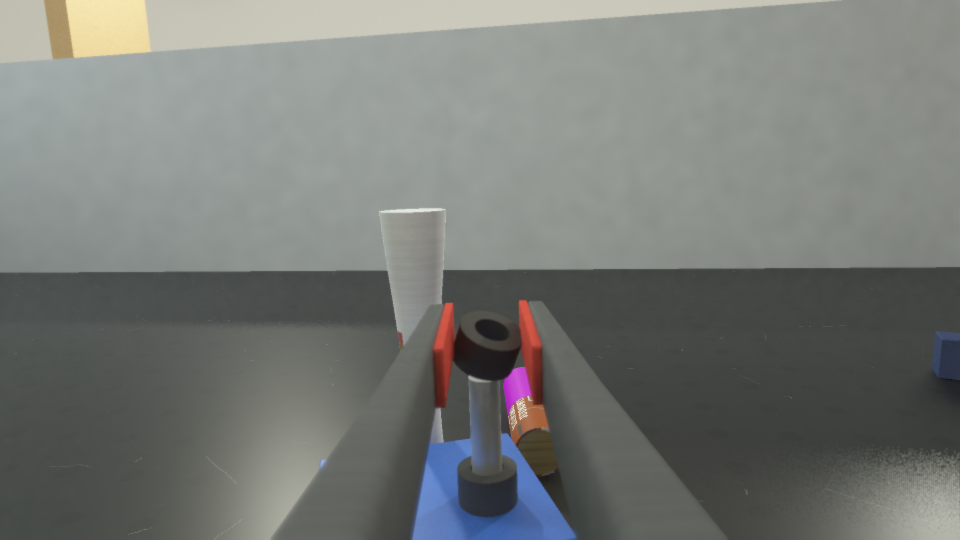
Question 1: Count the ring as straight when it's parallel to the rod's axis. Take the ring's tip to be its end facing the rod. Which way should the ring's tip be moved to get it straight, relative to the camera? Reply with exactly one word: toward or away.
toward

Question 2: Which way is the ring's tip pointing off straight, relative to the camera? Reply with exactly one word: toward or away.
away

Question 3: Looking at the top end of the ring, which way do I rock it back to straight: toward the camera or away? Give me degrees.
Away from the camera, 19°

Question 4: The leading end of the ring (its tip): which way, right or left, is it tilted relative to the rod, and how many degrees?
Left, 17°

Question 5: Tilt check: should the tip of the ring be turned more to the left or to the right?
right

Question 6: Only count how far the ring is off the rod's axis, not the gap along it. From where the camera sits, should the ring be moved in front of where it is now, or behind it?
behind

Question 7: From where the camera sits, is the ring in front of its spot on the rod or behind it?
in front

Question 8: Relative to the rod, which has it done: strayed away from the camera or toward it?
toward
